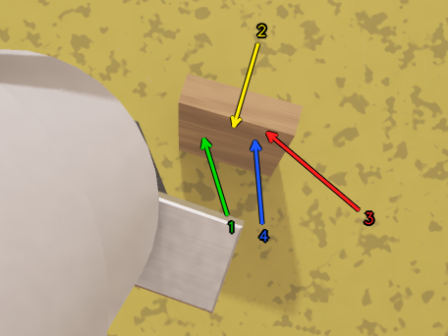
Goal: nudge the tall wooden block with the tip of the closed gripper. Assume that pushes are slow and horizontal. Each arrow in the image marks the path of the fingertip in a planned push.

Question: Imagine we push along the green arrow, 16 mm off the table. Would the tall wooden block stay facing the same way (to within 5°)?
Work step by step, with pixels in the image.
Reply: The push goes from [227, 214] to [204, 139].
In the image, it goes mostly up.
The center of mass is at [233, 130]. Projected to the push's height, it's at [229, 144].
The push's line passes left of the center of mass.
Pushing up, left of the center of mass, turns it clockwise.
Answer: No.
